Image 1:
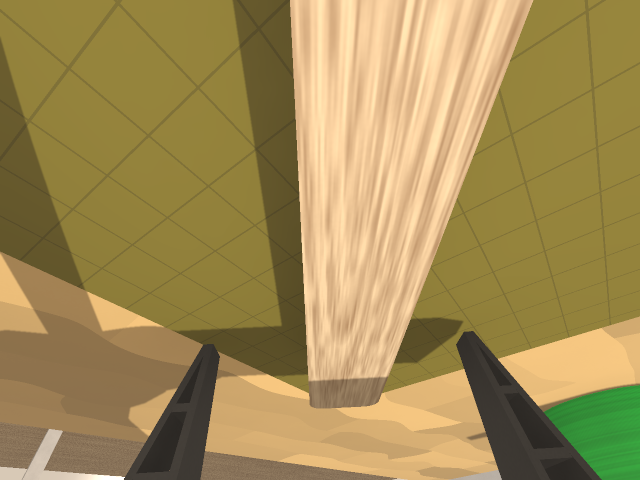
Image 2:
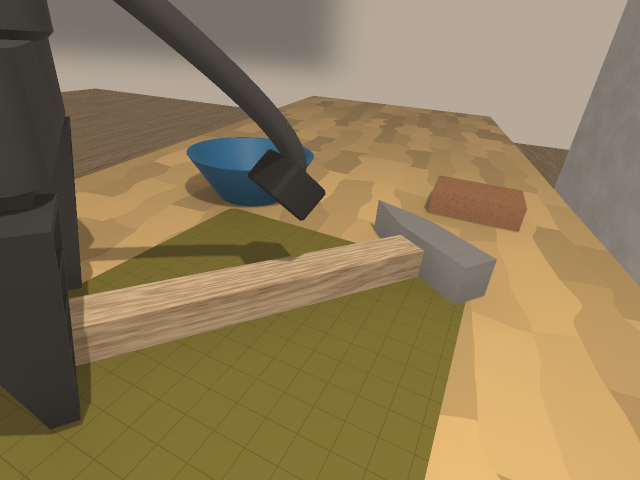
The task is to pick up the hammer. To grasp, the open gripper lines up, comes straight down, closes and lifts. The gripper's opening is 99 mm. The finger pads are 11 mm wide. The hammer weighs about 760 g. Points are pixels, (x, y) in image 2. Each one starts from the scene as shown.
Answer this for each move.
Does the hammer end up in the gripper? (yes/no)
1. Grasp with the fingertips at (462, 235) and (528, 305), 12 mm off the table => no
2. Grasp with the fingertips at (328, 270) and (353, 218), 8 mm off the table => no
